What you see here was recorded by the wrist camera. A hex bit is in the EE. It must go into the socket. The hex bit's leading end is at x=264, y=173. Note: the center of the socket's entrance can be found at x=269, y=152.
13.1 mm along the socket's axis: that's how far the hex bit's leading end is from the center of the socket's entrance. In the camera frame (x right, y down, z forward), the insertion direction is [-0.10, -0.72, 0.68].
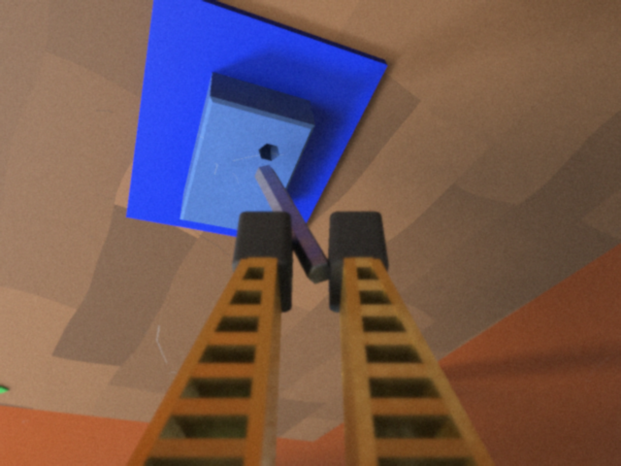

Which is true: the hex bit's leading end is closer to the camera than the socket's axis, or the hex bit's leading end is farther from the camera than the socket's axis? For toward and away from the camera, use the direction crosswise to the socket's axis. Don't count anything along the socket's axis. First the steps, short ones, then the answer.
Leading end at x=264, y=173, socket at x=269, y=152
Gap along the axis ≈ 13.1 mm
Pushed straight in, it lands at x=263, y=146
Its miss has a component of 6.5 px closer to the camera
Scale that way ≈ 2.71 px/mm
Offset = 6.5 / 2.71 = 2.4 mm
Answer: closer

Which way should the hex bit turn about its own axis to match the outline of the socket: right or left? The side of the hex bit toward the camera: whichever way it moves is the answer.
right

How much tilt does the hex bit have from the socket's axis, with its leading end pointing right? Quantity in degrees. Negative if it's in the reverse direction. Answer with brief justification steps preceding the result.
Leading end at x=264, y=173
30 mm back along its center line: x=298, y=234
If it were straight, that would be at x=268, y=253
The difference has a component of 30.8 px right
At about 4.27 px/mm, that's 30.8 / 4.27 = 7.2 mm
Its tail end leans asin(7.2 / 30) = 14° that way, so its leading end points left
Answer: -14

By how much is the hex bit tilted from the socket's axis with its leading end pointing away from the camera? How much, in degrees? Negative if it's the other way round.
+9
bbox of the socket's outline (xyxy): [258, 143, 279, 160]
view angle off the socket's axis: 36°
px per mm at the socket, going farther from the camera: 2.7
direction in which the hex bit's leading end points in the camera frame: [-0.34, -0.57, 0.74]
